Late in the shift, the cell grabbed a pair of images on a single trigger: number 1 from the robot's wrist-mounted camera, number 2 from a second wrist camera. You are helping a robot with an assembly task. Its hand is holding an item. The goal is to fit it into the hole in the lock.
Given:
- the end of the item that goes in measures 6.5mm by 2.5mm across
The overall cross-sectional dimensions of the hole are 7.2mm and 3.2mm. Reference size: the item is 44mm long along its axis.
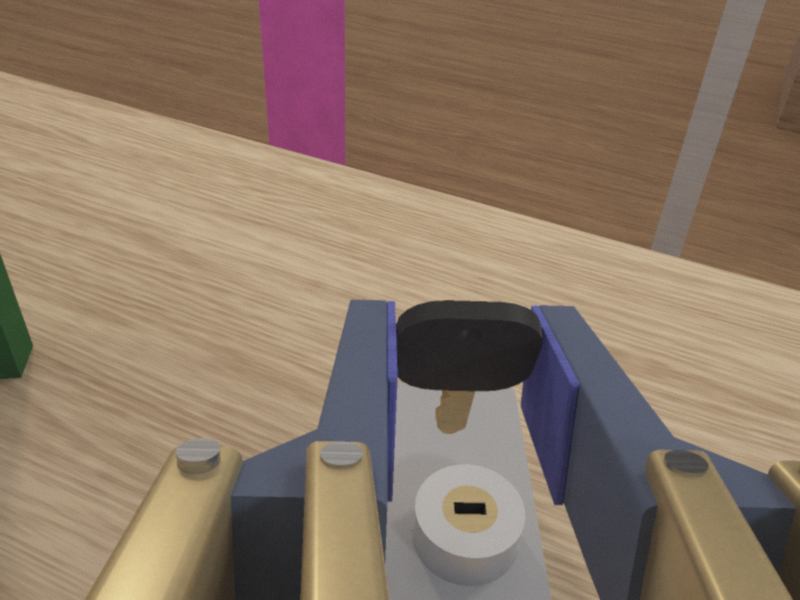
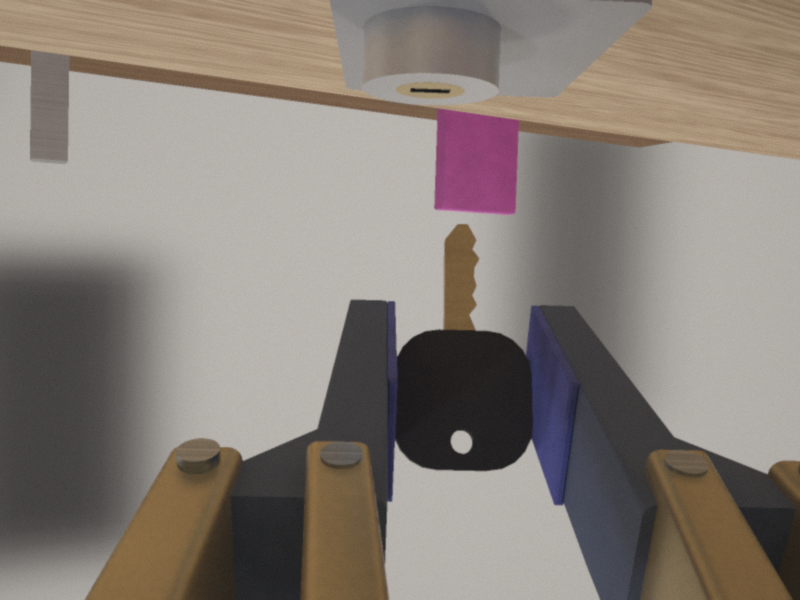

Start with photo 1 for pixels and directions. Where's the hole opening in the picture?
(470, 508)
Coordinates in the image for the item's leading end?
(447, 428)
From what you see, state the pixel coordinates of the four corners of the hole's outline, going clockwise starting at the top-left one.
(453, 502), (485, 502), (486, 515), (454, 514)
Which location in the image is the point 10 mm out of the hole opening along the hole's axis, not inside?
(474, 480)
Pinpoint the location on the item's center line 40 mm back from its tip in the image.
(471, 323)
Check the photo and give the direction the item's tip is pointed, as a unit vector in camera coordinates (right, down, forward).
[-0.04, 0.57, 0.82]
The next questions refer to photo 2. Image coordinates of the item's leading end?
(462, 226)
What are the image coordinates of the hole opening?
(430, 90)
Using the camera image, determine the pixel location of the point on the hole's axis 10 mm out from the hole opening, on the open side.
(428, 146)
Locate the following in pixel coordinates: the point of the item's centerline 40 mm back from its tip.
(461, 447)
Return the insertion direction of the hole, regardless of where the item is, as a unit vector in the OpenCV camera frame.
[0.03, -1.00, -0.04]
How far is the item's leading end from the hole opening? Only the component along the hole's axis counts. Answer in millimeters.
24.1 mm
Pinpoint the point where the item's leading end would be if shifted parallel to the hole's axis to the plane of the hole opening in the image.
(466, 94)
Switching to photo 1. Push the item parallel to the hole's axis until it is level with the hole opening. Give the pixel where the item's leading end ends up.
(439, 500)
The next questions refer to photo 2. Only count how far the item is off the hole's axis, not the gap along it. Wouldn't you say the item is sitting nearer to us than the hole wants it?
No
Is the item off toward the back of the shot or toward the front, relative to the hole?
Toward the back
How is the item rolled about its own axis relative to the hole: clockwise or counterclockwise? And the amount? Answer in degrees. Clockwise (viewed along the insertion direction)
0°
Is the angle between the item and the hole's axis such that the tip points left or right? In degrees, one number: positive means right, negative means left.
-1
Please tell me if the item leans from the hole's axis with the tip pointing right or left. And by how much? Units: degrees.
left, 1°
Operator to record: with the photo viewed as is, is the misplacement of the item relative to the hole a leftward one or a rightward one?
Rightward
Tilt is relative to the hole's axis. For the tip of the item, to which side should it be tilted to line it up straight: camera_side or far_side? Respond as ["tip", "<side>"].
["tip", "camera_side"]
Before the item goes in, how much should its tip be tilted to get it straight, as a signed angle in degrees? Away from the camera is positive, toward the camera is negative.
-17°
